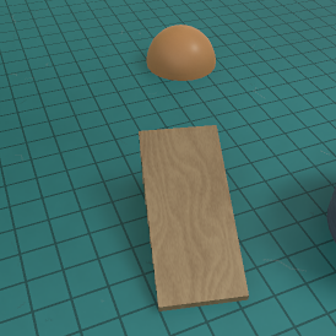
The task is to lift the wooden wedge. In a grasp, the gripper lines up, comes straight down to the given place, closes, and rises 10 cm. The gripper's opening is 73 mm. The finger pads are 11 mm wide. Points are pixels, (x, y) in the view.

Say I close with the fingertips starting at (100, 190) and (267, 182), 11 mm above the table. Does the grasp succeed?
Yes
